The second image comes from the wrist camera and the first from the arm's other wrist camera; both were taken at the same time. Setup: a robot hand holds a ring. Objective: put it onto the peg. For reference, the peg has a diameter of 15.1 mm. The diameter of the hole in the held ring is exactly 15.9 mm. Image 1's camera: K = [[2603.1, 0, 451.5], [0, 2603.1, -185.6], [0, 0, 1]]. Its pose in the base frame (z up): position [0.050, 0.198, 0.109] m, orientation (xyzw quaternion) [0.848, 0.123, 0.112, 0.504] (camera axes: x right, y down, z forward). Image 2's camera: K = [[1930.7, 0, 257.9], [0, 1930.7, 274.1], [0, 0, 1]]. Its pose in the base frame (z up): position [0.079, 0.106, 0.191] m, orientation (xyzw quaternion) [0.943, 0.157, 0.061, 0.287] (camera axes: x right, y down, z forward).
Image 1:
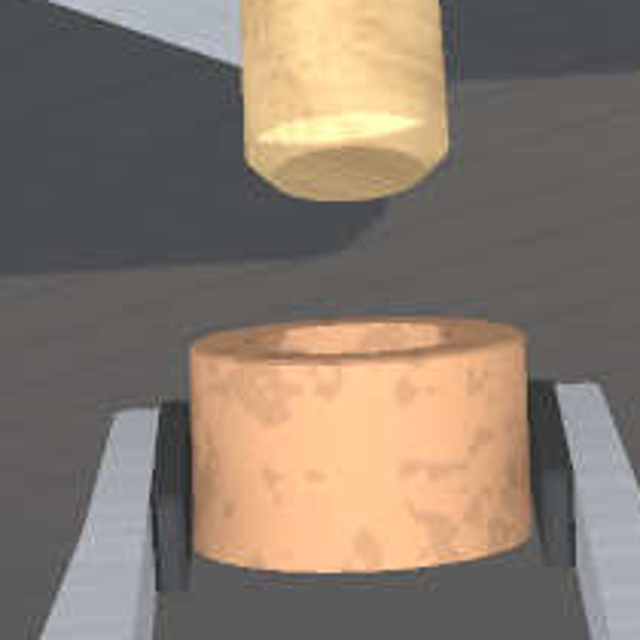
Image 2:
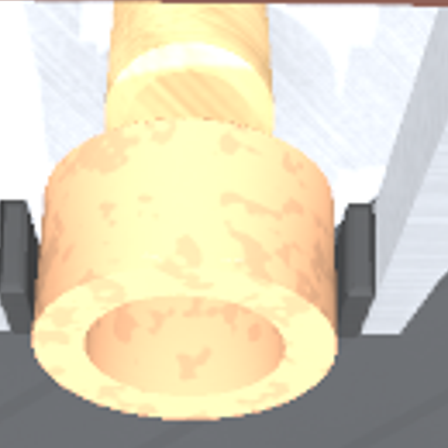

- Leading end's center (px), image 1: x=357, y=337
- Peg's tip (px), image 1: x=348, y=174
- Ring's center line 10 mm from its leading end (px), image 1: x=361, y=479
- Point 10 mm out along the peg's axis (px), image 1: x=355, y=306
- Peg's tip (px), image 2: x=189, y=128
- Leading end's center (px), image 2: x=189, y=202
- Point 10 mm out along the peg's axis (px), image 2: x=188, y=188
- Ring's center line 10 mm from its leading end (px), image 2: x=186, y=306
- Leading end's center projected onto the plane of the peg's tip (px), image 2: x=189, y=129
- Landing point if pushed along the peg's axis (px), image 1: x=348, y=174
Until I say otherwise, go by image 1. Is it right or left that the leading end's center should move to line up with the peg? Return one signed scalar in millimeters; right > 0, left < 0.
0.0
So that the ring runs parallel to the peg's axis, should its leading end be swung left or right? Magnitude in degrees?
1.1° left
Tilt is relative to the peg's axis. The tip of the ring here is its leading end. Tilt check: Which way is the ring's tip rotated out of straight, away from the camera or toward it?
The tip is rotated 23.7° toward the camera.
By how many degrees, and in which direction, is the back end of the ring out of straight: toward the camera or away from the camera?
23.7°, away from the camera
